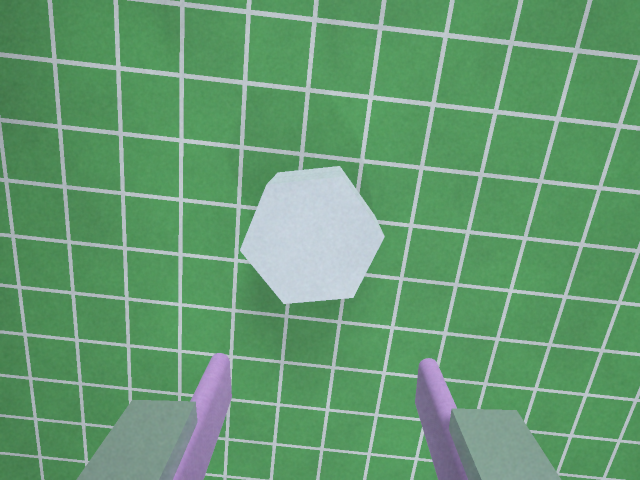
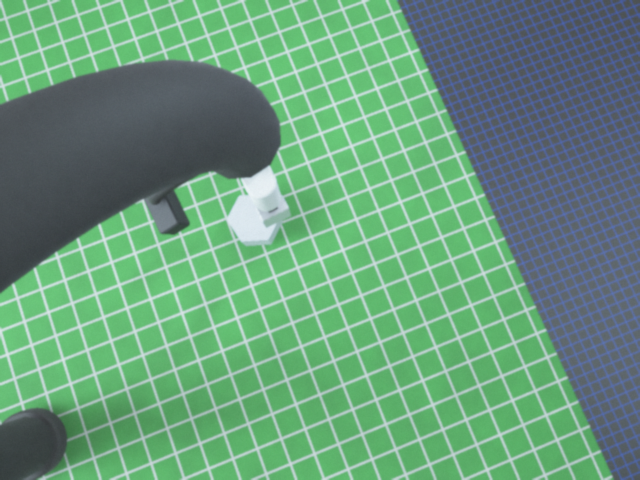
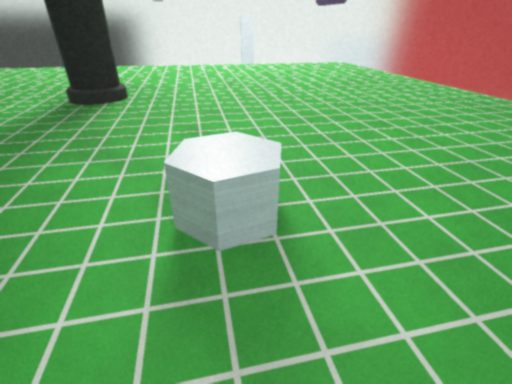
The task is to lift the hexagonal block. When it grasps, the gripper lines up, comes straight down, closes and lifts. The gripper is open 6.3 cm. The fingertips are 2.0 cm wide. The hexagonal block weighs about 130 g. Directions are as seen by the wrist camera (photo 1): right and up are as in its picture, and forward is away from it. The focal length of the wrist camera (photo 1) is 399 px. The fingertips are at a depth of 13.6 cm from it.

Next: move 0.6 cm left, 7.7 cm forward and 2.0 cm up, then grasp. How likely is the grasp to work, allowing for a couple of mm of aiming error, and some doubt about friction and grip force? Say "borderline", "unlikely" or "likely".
borderline

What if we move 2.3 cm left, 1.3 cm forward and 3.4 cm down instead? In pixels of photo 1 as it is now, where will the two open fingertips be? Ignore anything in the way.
(177, 456) and (345, 461)

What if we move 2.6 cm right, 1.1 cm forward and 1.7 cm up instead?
(308, 321) and (479, 325)

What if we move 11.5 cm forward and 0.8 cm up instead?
(272, 301) and (371, 303)
